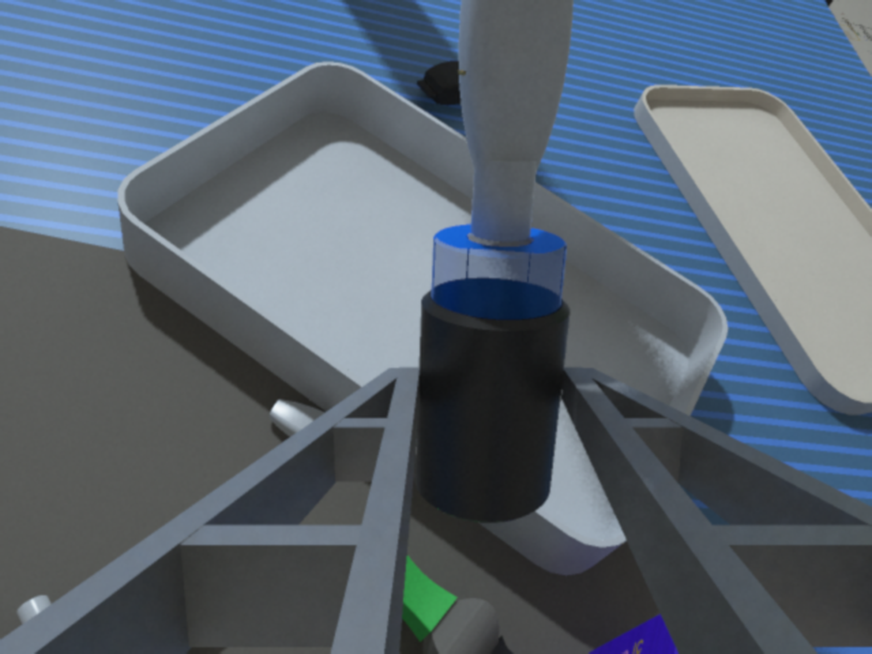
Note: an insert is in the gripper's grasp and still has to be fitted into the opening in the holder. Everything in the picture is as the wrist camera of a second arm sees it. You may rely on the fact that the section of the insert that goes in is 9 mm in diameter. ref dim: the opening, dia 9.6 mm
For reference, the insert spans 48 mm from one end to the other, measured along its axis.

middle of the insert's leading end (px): (500, 234)
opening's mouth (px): (500, 238)
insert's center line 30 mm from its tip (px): (516, 17)
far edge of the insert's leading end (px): (500, 228)
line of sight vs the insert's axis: 77 degrees
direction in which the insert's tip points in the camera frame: [-0.04, 0.93, 0.35]
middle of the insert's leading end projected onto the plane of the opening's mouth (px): (500, 238)
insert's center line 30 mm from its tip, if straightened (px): (516, 17)
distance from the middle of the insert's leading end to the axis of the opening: 0.0 mm
